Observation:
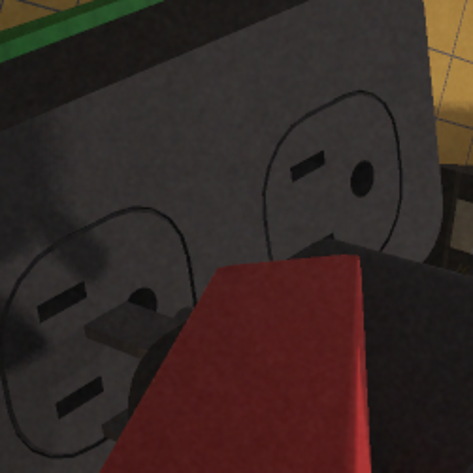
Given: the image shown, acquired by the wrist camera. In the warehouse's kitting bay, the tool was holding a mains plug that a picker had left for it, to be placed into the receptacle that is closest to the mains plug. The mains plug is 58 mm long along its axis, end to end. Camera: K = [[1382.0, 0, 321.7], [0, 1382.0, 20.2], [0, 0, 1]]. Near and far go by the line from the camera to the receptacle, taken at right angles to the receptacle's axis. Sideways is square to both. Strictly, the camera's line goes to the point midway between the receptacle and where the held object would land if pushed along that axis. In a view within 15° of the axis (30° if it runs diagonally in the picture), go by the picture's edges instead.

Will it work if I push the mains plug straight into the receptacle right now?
Yes. It's lined up and straight, so push it straight in.
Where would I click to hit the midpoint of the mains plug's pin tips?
[145, 347]
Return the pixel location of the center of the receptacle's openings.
[104, 330]
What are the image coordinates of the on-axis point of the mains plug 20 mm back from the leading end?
[270, 395]
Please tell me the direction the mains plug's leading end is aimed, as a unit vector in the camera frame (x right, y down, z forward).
[-0.75, -0.11, 0.65]
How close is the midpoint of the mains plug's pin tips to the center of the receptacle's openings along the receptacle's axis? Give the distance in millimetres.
7 mm
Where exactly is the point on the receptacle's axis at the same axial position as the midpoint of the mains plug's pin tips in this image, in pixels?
[145, 346]
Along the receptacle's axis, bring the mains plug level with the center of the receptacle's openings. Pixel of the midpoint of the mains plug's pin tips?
[104, 331]
